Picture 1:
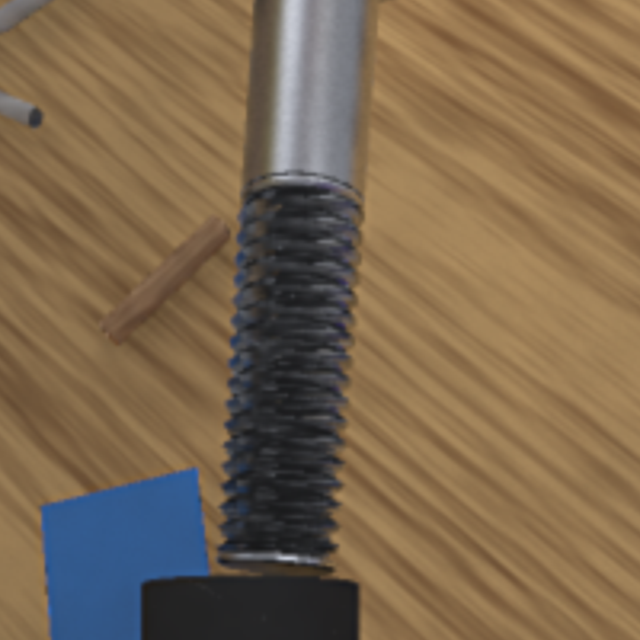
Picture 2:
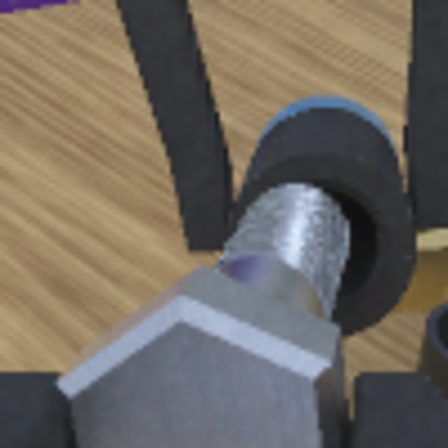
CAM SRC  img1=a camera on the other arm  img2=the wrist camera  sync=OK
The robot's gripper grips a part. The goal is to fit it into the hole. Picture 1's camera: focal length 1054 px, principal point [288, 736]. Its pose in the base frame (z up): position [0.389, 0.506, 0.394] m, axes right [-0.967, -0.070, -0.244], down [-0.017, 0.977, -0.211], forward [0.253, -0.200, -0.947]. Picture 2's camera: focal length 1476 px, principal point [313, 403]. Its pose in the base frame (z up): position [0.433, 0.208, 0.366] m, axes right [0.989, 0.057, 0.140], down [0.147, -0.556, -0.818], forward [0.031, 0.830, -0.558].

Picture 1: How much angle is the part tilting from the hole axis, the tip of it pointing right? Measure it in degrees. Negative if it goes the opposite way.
-4
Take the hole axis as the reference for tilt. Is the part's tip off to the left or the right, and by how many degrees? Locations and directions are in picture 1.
The left, 4°
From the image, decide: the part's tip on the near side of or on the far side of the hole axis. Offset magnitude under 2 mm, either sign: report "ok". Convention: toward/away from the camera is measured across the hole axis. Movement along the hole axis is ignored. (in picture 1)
near side
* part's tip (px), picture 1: [276, 569]
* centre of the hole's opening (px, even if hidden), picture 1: [251, 583]
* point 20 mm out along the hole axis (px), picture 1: [250, 458]
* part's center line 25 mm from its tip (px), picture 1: [287, 409]
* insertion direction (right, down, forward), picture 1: [0.00, 1.00, 0.07]
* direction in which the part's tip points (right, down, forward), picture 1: [-0.07, 1.00, 0.06]
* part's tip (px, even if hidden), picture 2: [296, 235]
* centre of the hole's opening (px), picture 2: [321, 248]
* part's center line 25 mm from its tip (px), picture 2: [282, 268]
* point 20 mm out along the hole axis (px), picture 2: [320, 272]
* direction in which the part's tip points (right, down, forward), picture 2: [0.09, -0.33, 0.94]
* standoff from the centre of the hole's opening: 2 mm
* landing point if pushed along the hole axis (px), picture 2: [296, 233]
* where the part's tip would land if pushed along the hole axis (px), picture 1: [276, 582]
